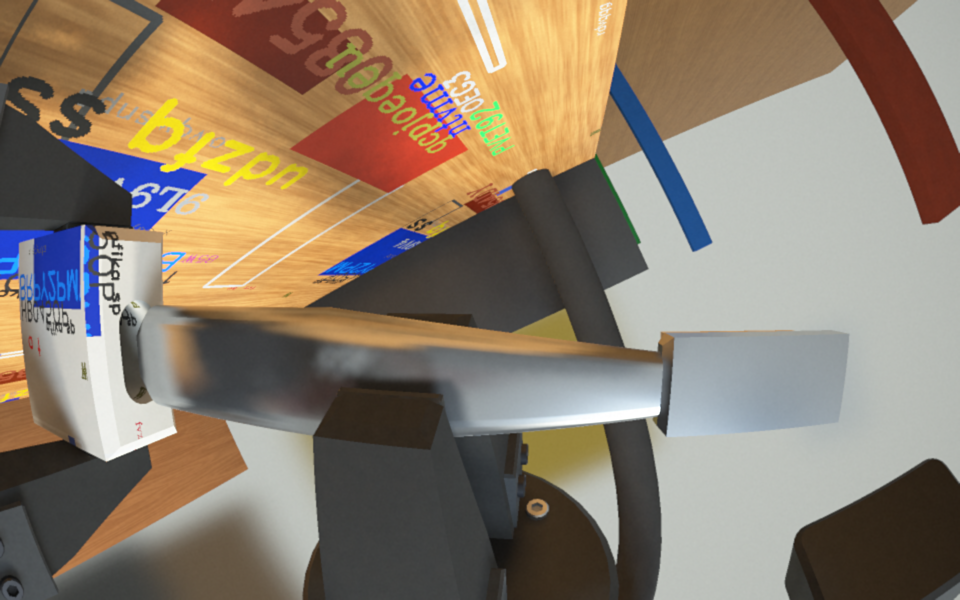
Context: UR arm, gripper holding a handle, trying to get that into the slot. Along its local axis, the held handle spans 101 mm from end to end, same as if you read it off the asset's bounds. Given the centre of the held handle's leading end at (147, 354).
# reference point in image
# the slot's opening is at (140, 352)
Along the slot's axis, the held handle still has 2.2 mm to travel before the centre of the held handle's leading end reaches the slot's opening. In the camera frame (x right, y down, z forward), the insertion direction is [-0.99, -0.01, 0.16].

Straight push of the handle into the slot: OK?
Yes. It's lined up and straight, so slide it straight in.
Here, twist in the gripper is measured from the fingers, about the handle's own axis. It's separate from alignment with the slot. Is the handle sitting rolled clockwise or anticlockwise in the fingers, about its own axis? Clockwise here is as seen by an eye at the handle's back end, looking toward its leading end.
Clockwise
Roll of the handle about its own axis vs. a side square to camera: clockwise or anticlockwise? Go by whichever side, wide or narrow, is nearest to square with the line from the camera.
Anticlockwise
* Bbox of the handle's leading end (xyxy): [136, 324, 158, 383]
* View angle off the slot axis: 36°
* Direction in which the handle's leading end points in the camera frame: [-0.99, -0.01, 0.16]
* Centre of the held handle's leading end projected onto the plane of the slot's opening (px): (140, 353)
